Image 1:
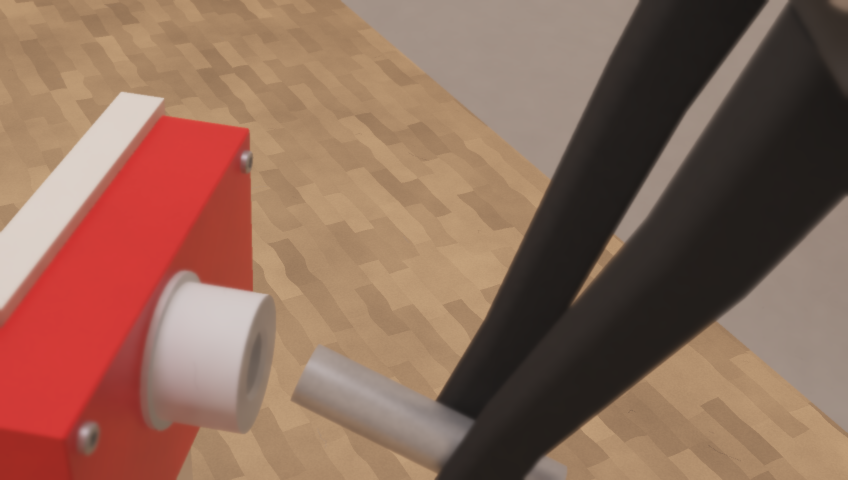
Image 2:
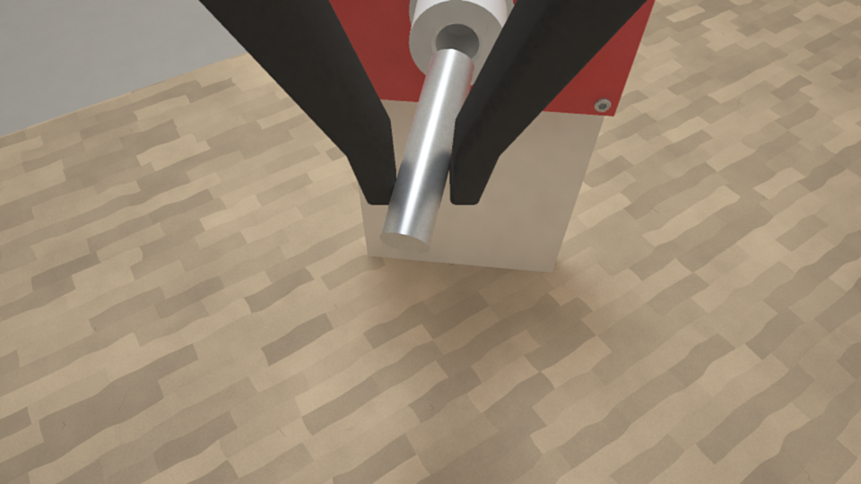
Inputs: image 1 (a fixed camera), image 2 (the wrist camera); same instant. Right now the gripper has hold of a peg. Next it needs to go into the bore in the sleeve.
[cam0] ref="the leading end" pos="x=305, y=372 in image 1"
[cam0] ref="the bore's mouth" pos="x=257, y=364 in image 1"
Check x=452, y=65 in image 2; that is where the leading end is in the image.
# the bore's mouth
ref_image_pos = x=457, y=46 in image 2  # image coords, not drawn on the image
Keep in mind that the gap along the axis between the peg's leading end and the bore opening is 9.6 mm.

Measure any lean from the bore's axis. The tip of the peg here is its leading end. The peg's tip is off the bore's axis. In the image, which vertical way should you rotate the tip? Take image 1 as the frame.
Down
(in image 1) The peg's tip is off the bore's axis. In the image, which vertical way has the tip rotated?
Up
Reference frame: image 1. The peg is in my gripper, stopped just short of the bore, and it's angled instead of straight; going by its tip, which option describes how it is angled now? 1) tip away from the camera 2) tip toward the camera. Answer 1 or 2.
2
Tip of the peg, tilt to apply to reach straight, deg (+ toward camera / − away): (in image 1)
-6°
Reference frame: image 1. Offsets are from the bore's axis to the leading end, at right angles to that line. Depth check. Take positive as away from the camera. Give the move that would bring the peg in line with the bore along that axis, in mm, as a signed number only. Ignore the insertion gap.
+0.7
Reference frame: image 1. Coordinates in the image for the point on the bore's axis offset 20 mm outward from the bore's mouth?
x=358, y=381
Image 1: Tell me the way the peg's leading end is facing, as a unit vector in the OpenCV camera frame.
[-0.90, -0.44, 0.02]
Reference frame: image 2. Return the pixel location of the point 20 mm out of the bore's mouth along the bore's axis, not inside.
x=451, y=91
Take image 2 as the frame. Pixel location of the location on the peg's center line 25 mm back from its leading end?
x=431, y=144
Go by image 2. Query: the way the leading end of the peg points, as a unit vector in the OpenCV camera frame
[0.23, -0.91, 0.33]
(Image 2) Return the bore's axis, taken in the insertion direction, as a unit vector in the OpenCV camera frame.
[0.11, -0.80, 0.59]
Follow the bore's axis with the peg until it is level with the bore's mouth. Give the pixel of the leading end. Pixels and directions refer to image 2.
x=455, y=44
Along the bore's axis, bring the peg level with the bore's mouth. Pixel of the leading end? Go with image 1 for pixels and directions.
x=256, y=364
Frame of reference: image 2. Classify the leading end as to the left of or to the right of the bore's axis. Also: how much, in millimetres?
0.6 mm left
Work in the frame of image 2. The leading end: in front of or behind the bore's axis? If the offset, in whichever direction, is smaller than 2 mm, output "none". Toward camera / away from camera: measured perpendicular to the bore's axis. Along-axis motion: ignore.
none
